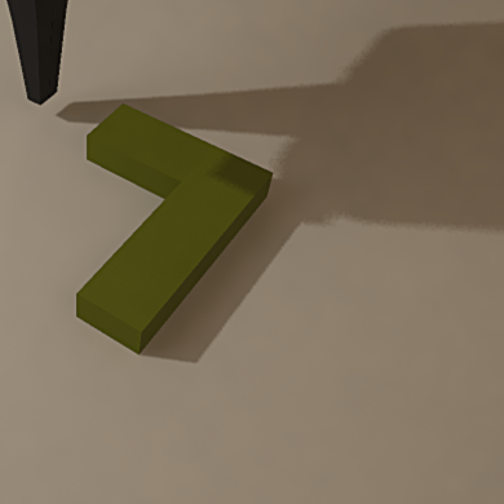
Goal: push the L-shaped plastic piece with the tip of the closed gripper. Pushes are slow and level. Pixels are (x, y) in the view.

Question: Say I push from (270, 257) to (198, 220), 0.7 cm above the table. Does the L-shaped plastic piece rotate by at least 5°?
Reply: No
